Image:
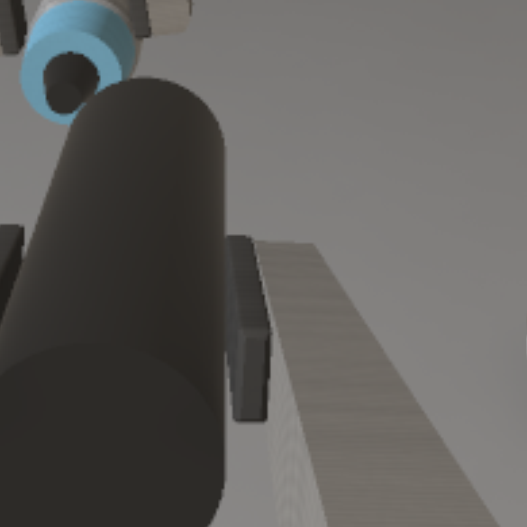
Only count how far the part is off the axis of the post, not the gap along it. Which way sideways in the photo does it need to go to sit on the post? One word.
left

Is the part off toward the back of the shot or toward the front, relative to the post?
Toward the front

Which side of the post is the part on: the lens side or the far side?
the lens side

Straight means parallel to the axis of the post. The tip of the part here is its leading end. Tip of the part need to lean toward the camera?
Yes

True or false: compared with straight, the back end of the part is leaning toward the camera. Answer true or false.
true
